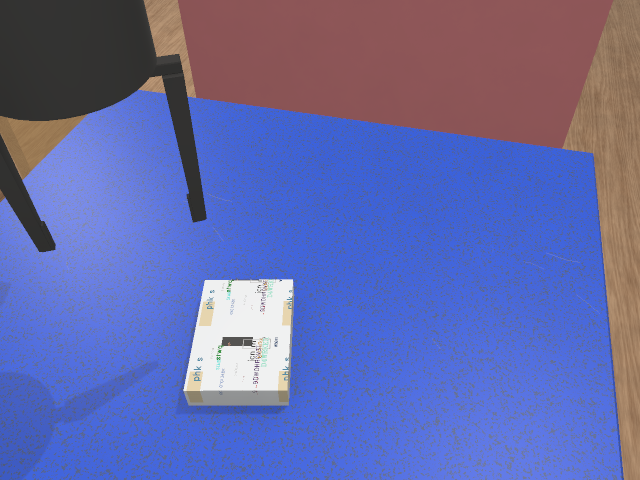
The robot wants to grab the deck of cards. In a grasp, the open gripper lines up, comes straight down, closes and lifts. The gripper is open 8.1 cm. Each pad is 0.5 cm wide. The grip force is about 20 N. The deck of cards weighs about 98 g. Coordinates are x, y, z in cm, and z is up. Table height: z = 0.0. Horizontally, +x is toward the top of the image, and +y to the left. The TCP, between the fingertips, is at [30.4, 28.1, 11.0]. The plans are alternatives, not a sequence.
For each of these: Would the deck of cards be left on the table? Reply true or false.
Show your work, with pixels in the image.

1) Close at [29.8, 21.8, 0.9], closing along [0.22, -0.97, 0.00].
Open fingertips: [189, 349] and [300, 327]
Their height above the table: 0.9 cm
Way in: clear.
The fingers overlap it by 1.0 cm from their tips.
Width at the pads: 6.9 cm
Once gripped, the pads press on it about 15° from head-on.
Weight: about 98 g
Center of mass: [244, 338], 0.2 cm horizontally from the middle of where it's gripped
The pads can hold that.
Answer: false

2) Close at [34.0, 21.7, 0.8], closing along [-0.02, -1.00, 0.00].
Open fingertips: [200, 294] and [304, 295]
Their height above the table: 0.8 cm
Way in: clear.
The fingers overlap it by 1.1 cm from their tips.
Width at the pads: 6.7 cm
Once gripped, the pads press on it head-on.
Weight: about 98 g
Center of mass: [244, 338], 4.2 cm horizontally from the middle of where it's gripped
The pads can hold that.
Answer: false

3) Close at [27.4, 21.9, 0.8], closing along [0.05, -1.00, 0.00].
Open fingertips: [182, 371] and [299, 365]
Their height above the table: 0.8 cm
Way in: clear.
The fingers overlap it by 1.1 cm from their tips.
Width at the pads: 6.7 cm
Once gripped, the pads press on it head-on.
Weight: about 98 g
Center of mass: [244, 338], 2.4 cm horizontally from the middle of where it's gripped
The pads can hold that.
Answer: false

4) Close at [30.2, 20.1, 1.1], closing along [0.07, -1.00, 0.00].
Open fingertips: [214, 336] and [326, 328]
Their height above the table: 1.1 cm
Way in: a finger hits the deck of cards at [210, 332].
Answer: true

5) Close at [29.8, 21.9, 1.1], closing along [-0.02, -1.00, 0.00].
Open fingertips: [188, 336] and [300, 337]
Their height above the table: 1.1 cm
Way in: clear.
The fingers overlap it by 0.8 cm from their tips.
Width at the pads: 6.7 cm
Once gripped, the pads press on it head-on.
Weight: about 98 g
Center of mass: [244, 338], 0.3 cm horizontally from the middle of where it's gripped
The pads can hold that.
Answer: false

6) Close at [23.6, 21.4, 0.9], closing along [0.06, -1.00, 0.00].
Open fingertips: [180, 422] and [305, 414]
Their height above the table: 0.9 cm
Way in: clear.
Between the pads: nothing. They close 0.9 cm to the side of it.
Answer: true

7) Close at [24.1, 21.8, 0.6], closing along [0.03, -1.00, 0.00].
Open fingertips: [176, 415] and [299, 411]
Their height above the table: 0.6 cm
Way in: clear.
Between the pads: nothing. They close 0.6 cm to the side of it.
Answer: true

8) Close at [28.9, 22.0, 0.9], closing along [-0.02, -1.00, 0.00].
Open fingertips: [185, 348] and [299, 349]
Their height above the table: 0.9 cm
Way in: clear.
The fingers overlap it by 1.0 cm from their tips.
Width at the pads: 6.7 cm
Once gripped, the pads press on it head-on.
Weight: about 98 g
Center of mass: [244, 338], 0.9 cm horizontally from the middle of where it's gripped
The pads can hold that.
Answer: false
